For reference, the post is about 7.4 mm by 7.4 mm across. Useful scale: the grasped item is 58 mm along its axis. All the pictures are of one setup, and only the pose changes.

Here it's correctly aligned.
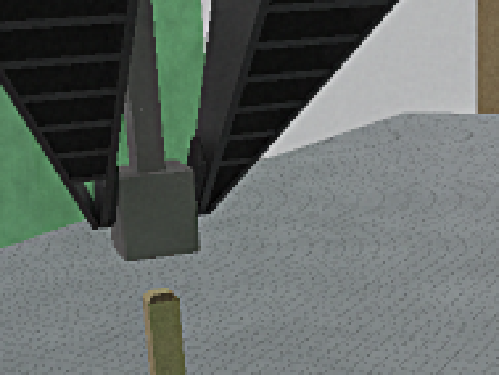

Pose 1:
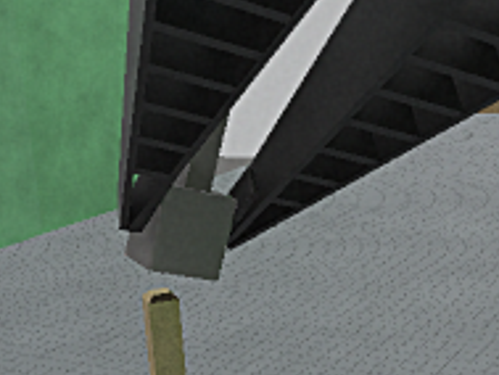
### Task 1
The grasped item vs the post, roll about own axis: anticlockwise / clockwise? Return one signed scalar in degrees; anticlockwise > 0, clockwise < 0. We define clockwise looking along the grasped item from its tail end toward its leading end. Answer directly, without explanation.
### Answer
7
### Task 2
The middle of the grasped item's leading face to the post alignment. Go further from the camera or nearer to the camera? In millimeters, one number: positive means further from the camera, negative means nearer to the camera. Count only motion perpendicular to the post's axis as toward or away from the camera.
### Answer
7.5
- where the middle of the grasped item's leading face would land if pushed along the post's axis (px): [173, 299]
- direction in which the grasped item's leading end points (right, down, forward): [-0.24, 0.96, 0.12]
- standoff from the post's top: 7.4 mm

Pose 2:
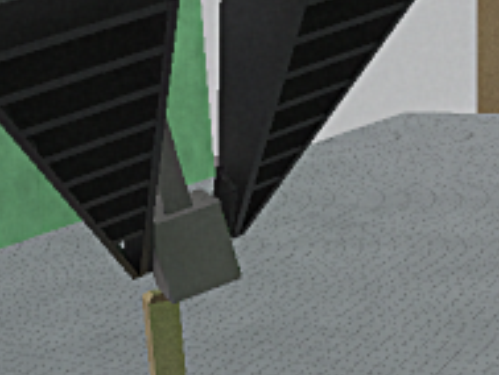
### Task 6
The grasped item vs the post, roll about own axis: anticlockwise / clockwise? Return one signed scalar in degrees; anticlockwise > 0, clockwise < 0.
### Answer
0
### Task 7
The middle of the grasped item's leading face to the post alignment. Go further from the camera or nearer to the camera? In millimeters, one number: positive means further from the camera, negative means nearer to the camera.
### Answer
2.0
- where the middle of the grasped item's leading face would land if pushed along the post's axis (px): [199, 289]
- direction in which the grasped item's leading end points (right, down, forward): [0.25, 0.91, 0.33]
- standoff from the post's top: 2.0 mm

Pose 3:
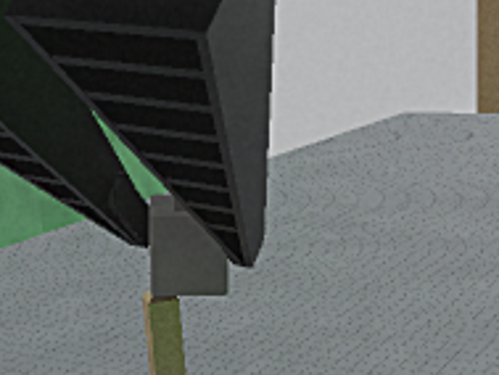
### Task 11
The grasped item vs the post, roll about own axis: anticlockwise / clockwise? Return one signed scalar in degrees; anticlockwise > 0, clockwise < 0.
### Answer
-14
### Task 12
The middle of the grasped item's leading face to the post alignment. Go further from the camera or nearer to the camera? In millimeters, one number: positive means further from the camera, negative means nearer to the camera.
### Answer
3.1
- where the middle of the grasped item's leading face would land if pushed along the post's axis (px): [190, 291]
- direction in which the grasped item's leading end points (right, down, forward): [-0.03, 0.94, 0.33]
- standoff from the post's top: 2.2 mm

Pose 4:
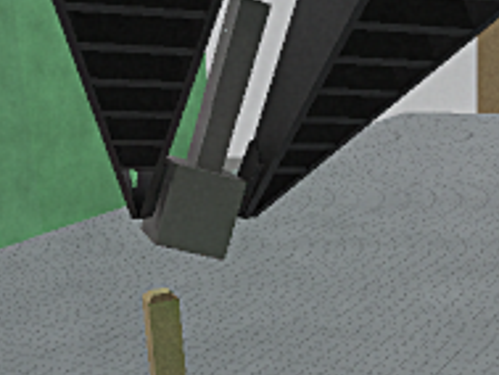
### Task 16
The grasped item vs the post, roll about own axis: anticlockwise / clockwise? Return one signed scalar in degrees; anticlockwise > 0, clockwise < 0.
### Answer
-1
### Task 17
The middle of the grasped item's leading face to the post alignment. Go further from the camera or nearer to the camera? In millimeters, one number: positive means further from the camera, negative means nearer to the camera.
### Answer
-1.2
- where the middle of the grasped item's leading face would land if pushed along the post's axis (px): [185, 287]
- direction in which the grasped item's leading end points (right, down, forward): [-0.29, 0.95, 0.15]
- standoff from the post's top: 10.5 mm

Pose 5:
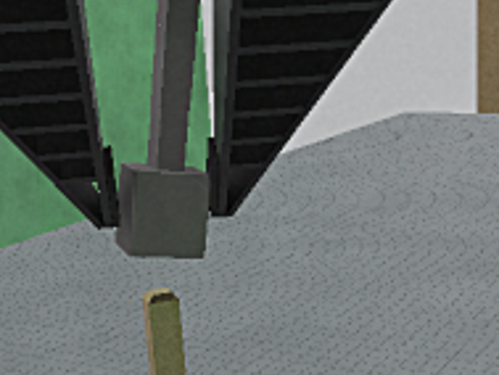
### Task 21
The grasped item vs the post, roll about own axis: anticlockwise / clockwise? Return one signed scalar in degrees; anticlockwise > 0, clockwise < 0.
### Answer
0
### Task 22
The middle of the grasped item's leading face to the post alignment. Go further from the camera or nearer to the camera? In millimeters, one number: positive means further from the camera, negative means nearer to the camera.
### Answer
3.8
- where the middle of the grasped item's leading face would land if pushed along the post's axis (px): [163, 295]
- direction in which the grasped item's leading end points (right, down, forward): [-0.10, 0.98, 0.18]
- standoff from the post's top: 10.8 mm

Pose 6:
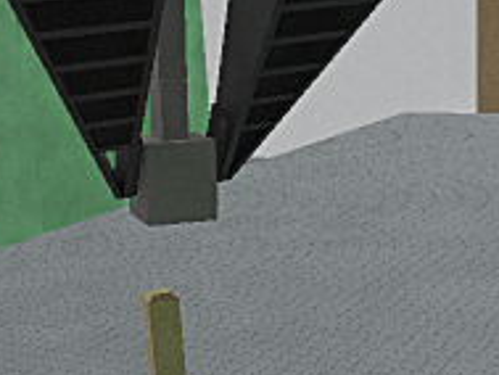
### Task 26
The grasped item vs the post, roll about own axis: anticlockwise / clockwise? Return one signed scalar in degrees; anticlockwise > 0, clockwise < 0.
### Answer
3
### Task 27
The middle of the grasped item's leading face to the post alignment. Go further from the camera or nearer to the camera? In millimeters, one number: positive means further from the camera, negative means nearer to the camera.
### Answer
-8.1
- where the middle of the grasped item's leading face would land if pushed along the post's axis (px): [179, 279]
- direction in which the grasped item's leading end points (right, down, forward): [0.01, 0.97, 0.25]
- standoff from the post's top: 15.8 mm
